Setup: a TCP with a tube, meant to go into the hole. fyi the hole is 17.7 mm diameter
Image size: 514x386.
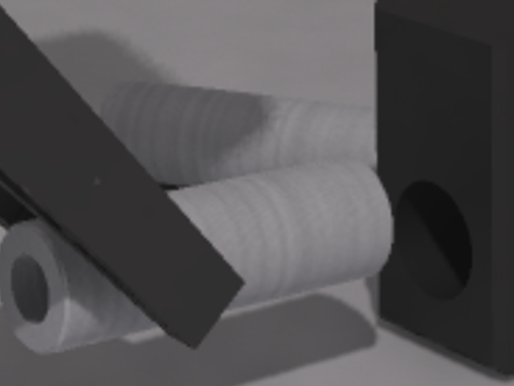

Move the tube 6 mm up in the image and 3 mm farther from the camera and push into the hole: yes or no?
No. That move goes the wrong way. Swing the tube's rear end 2.3 degrees farther from the camera, pivoting on its tip. Move the tube 6 mm down in the image and 3 mm farther from the camera. Then guide it straight in.
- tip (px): [353, 216]
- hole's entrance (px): [432, 240]
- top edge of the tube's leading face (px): [338, 156]
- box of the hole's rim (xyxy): [394, 181, 471, 300]
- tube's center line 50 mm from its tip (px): [54, 283]
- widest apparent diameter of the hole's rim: 123 px
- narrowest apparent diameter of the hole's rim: 72 px
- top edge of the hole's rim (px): [416, 181]
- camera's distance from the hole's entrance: 40.0 cm
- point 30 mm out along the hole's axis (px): [264, 288]
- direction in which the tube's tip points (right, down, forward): [0.80, -0.15, 0.58]
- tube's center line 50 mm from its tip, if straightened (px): [49, 298]
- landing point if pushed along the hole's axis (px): [431, 195]
